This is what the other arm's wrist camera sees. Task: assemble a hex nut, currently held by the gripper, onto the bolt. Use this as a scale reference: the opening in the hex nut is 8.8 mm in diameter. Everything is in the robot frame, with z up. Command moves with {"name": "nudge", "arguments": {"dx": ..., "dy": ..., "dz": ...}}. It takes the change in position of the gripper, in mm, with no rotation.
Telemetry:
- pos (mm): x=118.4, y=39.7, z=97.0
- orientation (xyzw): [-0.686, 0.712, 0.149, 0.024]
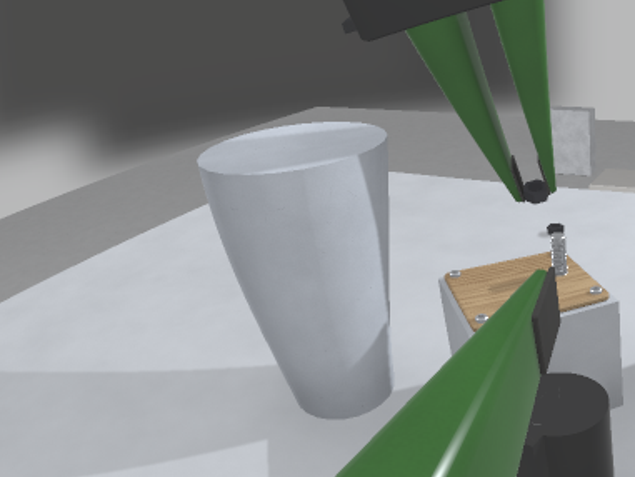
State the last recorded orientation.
[-0.686, 0.712, 0.149, 0.024]
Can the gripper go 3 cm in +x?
{"name": "nudge", "arguments": {"dx": 30.0, "dy": 0.0, "dz": 0.0}}
